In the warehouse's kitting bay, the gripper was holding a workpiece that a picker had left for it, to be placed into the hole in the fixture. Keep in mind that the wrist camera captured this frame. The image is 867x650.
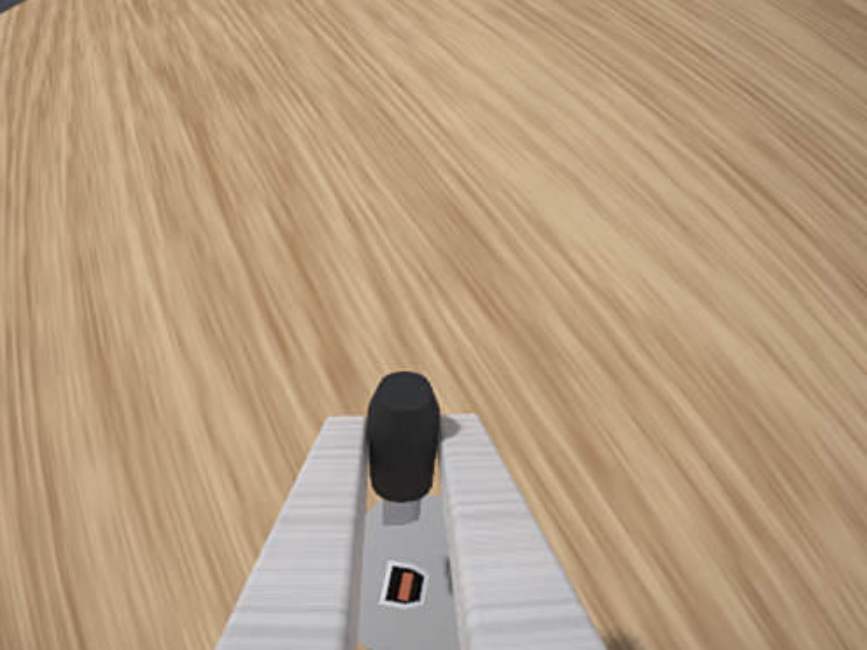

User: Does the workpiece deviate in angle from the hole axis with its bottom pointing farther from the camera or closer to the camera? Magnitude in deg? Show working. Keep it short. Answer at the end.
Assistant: Bottom at (400, 508)
30 mm back along its center line: (403, 422)
If it were straight, that would be at (382, 442)
The difference has a component of 13.6 px farther from the camera
At about 5.48 px/mm, that's 13.6 / 5.48 = 2.5 mm
Its top leans asin(2.5 / 30) = 5° that way, so its bottom points closer to the camera
=> Closer, 5°
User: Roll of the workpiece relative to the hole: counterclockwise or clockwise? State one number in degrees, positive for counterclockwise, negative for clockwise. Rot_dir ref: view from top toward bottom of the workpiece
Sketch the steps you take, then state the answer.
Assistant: Across its bottom, its midline runs from (382, 508) to (418, 507)
Matched to the hole, that would run from (382, 504) to (418, 511)
So it's rolled about 14° counterclockwise
=> 14
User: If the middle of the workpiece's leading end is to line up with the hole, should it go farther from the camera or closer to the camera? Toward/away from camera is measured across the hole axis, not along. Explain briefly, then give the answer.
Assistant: Bottom at (400, 508), hole at (405, 585)
Gap along the axis ≈ 21.2 mm
Pushed straight in, it lands at (409, 539)
Its miss has a component of 42.2 px farther from the camera
Scale that way ≈ 4.15 px/mm
Offset = 42.2 / 4.15 = 10.2 mm
=> Closer
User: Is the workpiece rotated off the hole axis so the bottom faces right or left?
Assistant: Left
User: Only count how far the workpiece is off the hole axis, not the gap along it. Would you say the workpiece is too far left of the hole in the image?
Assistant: No
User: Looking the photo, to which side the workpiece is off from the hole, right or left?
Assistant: Right
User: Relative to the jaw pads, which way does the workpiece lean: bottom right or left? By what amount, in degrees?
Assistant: Left, 2°
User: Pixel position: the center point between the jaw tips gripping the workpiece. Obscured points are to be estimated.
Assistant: (402, 435)
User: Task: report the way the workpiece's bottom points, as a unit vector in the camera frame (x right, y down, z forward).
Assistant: [-0.06, 0.62, 0.78]
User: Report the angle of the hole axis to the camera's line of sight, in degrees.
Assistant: 15°
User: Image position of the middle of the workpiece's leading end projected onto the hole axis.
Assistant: (395, 560)
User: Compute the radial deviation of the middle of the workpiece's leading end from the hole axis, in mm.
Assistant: 11.1 mm
